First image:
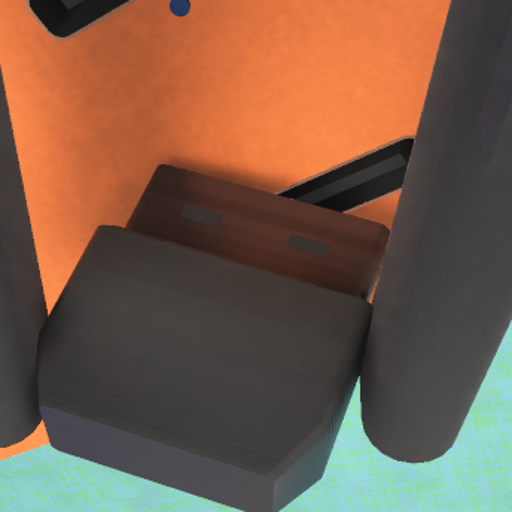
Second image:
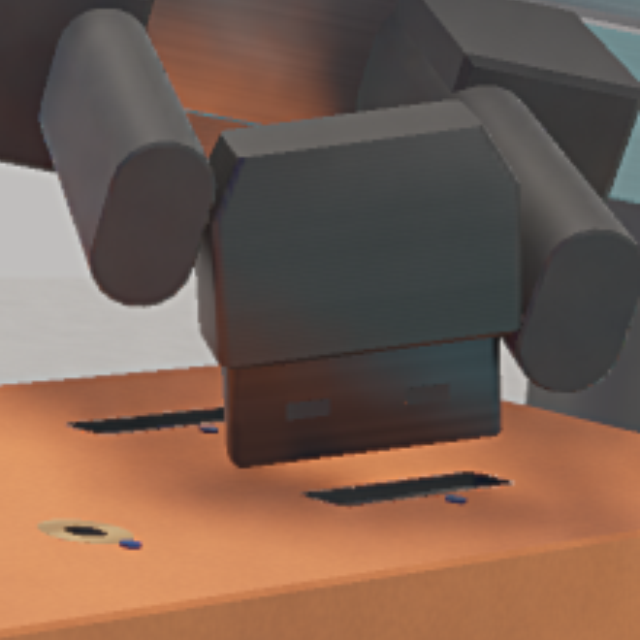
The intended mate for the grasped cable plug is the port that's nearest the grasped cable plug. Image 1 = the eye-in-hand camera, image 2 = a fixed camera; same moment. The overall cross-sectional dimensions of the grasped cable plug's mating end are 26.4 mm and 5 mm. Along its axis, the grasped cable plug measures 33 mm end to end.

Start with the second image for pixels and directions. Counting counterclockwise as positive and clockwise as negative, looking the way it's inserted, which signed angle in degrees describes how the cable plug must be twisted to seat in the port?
36°
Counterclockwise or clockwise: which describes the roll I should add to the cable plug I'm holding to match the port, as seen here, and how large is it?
Counterclockwise, 36°.
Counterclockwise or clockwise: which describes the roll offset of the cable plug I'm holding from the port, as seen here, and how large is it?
Clockwise, 36°.
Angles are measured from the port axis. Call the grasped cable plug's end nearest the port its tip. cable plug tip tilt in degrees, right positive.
8
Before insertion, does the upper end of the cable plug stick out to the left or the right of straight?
left
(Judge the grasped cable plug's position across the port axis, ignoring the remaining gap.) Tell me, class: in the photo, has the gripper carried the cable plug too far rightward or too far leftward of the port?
It has carried it too far leftward.
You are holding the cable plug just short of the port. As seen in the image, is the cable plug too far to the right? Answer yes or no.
No
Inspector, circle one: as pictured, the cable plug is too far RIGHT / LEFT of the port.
Left
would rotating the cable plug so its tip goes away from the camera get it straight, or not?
no
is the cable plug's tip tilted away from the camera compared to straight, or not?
yes
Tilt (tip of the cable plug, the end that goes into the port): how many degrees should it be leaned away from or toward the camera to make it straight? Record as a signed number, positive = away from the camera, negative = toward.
-13°
